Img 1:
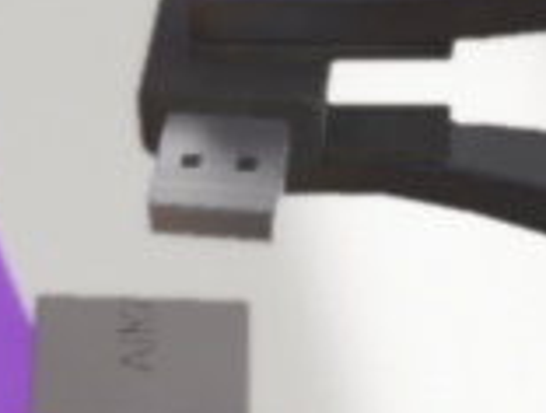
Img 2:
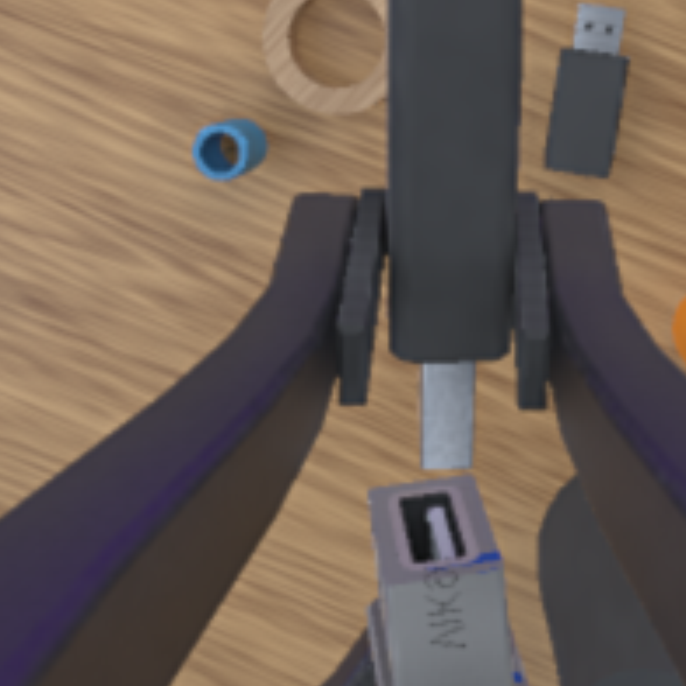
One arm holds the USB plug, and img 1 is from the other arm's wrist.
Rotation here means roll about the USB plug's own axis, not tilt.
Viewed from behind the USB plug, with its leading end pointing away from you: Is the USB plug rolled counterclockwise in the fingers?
Yes
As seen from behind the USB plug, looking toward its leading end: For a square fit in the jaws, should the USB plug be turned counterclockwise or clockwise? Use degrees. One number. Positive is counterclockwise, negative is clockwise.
-4
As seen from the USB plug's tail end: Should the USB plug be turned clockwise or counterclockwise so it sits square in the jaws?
Clockwise
